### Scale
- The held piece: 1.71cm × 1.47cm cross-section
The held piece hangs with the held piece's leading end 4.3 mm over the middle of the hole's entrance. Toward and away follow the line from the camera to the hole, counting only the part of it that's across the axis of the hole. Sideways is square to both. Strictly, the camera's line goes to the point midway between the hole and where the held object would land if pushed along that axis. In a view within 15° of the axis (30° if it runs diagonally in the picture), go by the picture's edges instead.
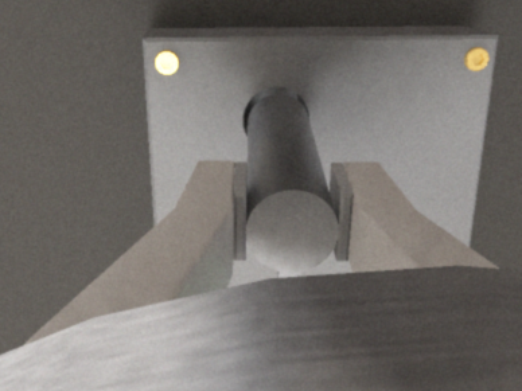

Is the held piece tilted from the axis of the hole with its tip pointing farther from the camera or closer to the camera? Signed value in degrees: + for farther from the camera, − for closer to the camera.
-1.0
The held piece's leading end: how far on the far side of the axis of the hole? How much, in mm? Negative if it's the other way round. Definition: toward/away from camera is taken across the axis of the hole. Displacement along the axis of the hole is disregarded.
0
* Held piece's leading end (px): [278, 123]
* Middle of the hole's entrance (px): [276, 120]
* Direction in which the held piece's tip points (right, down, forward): [-0.01, -0.42, 0.91]
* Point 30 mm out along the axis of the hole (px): [293, 155]
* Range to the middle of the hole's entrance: 15.8 cm
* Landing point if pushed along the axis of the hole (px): [276, 119]
